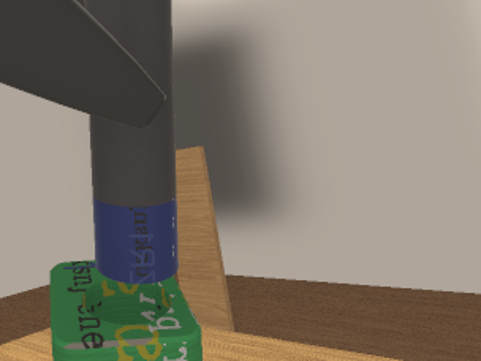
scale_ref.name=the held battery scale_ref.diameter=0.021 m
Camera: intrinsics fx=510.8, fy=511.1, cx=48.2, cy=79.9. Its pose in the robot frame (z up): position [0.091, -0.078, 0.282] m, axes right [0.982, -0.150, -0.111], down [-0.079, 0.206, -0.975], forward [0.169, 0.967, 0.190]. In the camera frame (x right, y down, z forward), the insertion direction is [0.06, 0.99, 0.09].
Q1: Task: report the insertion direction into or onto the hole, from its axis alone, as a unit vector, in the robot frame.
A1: [0.00, 0.28, -0.96]
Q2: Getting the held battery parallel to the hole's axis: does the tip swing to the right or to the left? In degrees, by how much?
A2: Right, 1°
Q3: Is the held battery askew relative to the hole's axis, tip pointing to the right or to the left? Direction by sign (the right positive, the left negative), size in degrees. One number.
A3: -1
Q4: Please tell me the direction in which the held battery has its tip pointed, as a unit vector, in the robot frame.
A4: [-0.01, 0.29, -0.96]
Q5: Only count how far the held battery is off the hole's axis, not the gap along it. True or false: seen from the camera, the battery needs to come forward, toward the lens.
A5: False
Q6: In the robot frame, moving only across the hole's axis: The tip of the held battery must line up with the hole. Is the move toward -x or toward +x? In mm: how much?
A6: -x, 2.3 mm
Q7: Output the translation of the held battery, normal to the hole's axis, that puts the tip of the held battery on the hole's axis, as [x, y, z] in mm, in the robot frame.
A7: [-2.3, 2.9, 0.9]
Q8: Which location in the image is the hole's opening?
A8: (126, 299)
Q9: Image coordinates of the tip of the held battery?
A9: (136, 265)
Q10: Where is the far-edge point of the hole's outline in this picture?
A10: (125, 277)
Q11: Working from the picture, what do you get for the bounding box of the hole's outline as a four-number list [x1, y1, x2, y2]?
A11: [81, 277, 171, 324]
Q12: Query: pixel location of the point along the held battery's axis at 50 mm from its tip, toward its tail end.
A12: (129, 70)
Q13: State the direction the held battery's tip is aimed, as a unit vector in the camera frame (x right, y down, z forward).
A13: [0.05, 0.99, 0.09]
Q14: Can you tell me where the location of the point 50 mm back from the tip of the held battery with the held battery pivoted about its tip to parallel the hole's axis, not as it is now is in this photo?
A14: (126, 71)
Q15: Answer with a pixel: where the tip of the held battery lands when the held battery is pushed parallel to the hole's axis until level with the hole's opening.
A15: (138, 303)
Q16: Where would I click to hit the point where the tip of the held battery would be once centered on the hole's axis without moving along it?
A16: (124, 261)
